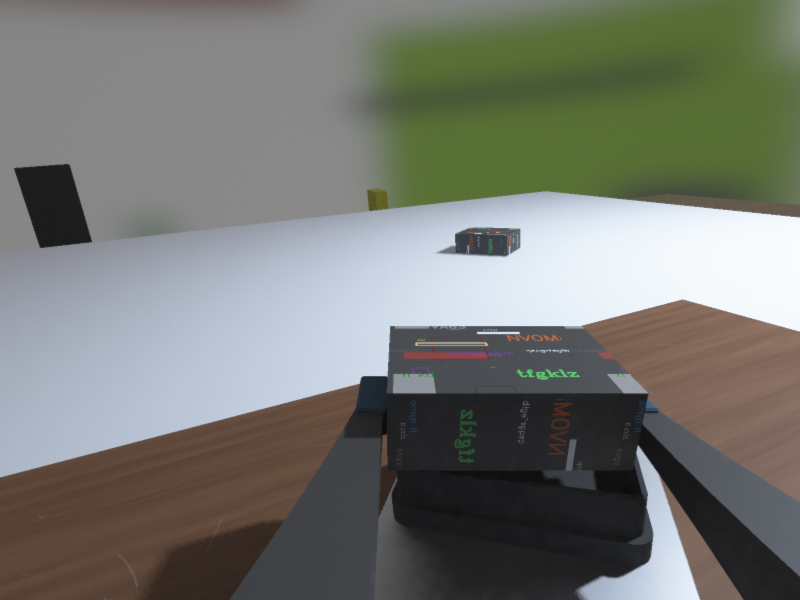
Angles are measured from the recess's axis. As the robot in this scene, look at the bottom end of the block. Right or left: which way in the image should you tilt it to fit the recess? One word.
right

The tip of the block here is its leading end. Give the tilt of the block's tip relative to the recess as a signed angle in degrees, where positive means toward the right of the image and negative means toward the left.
-5°

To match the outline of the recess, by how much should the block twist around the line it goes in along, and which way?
Clockwise, 17°.

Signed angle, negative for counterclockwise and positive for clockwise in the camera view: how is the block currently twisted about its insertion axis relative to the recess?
-17°

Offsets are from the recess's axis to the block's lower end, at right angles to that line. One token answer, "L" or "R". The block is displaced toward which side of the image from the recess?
L

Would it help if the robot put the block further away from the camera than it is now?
Yes
